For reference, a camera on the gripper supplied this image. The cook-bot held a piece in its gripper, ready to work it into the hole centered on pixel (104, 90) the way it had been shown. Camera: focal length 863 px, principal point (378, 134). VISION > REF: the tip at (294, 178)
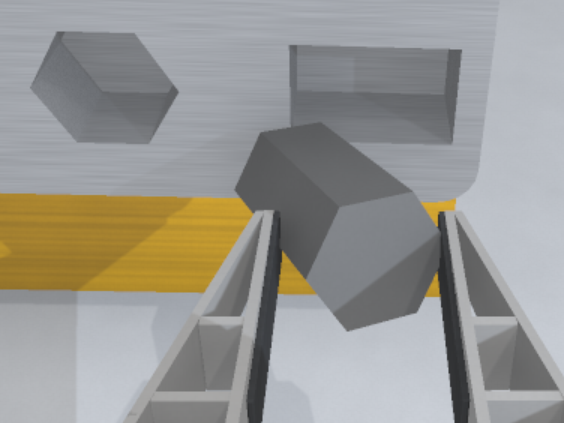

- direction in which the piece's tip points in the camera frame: [-0.41, -0.28, 0.87]
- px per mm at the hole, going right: 4.9
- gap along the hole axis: 7.7 mm
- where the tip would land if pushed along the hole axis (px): (297, 158)
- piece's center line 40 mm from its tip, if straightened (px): (280, 308)
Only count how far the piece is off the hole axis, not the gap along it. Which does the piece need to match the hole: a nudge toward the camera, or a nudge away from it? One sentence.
It needs a nudge toward the camera.
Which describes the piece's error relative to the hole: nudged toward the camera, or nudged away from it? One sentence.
It's nudged away from the camera.
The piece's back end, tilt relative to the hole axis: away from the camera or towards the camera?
towards
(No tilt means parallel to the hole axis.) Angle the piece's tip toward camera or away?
toward
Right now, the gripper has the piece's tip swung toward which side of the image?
Left
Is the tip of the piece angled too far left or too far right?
Too far left
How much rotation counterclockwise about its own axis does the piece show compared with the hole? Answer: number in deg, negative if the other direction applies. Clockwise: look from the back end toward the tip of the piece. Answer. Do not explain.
1
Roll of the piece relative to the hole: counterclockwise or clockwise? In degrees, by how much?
counterclockwise, 1°
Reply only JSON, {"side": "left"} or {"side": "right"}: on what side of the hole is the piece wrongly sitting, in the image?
{"side": "right"}
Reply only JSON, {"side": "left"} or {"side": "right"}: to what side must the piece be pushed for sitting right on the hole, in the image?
{"side": "left"}
